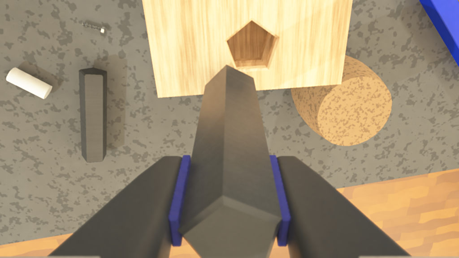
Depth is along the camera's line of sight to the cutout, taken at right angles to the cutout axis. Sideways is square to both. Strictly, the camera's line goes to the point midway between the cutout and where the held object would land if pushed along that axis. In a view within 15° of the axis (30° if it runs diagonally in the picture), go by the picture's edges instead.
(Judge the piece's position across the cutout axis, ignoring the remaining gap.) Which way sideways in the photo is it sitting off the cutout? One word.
left
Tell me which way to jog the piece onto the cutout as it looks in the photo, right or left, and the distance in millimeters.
Right, 17 millimeters
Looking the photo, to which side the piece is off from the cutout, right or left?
Left
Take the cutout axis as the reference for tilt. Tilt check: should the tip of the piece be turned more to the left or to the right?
left
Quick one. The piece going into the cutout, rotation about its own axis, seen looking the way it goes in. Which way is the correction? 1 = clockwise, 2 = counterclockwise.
1
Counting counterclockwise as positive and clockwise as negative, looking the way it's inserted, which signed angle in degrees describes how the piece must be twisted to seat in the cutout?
-7°
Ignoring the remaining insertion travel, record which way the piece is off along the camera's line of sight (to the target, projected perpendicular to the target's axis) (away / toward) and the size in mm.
Away, 12 mm
